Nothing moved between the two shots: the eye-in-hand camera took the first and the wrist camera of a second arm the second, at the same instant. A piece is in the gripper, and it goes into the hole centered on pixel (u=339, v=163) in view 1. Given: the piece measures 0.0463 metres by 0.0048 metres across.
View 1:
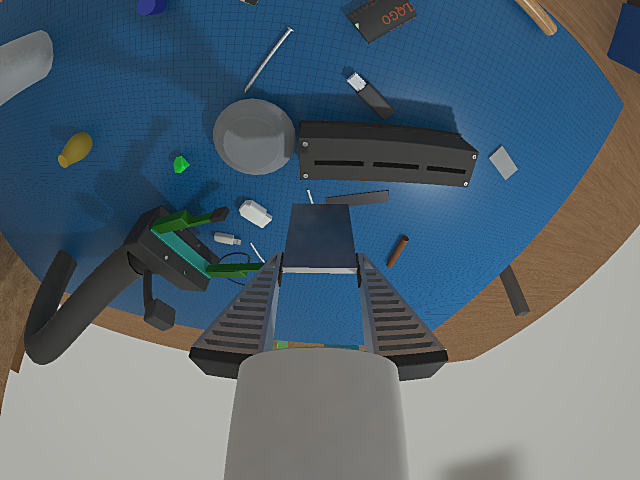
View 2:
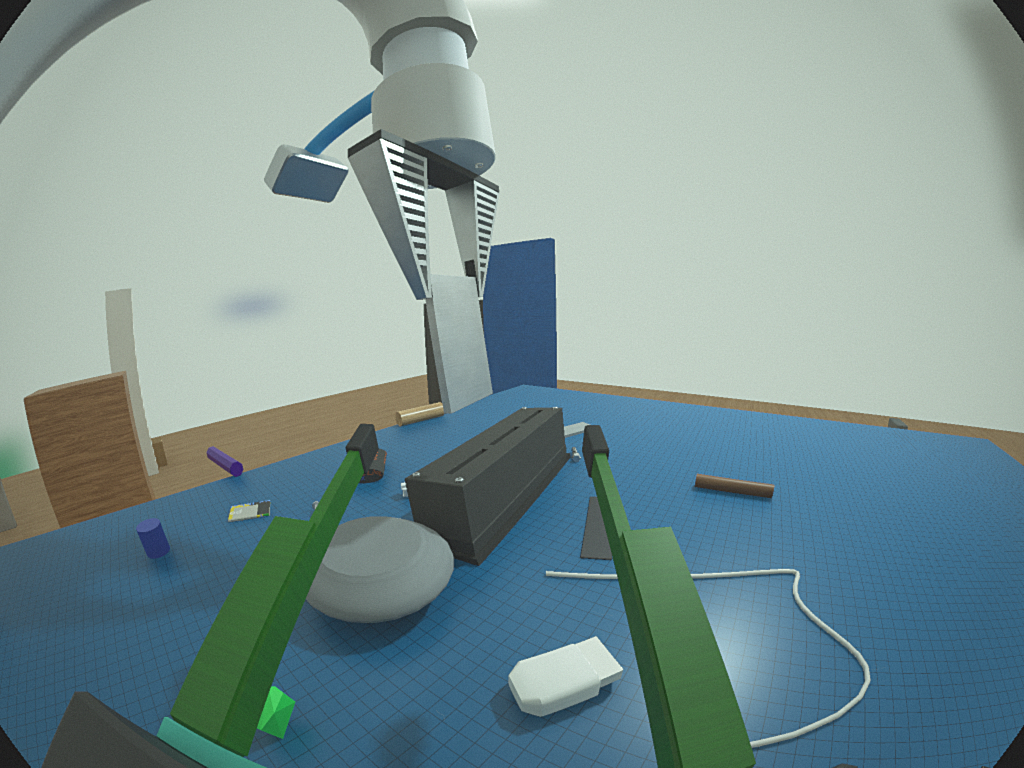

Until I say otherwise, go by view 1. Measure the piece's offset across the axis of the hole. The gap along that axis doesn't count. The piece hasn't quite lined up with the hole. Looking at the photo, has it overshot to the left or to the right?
It has overshot to the left.

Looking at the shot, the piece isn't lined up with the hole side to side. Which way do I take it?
Right

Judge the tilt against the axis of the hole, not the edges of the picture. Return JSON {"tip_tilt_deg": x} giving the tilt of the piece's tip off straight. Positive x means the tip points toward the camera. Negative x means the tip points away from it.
{"tip_tilt_deg": -2}

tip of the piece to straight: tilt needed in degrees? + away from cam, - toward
-2°

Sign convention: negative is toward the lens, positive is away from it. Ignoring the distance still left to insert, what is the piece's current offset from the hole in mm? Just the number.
17.7
